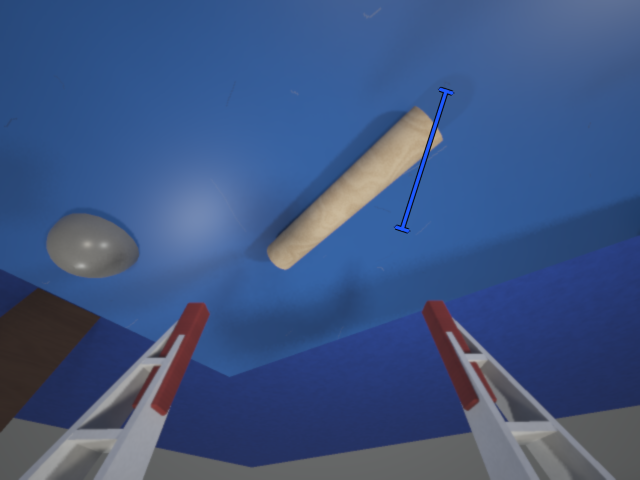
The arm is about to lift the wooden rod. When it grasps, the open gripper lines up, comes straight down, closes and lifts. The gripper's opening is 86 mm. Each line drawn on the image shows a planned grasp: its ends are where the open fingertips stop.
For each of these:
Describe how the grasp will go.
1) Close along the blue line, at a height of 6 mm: A finger catches its edge, and pushes it aside.
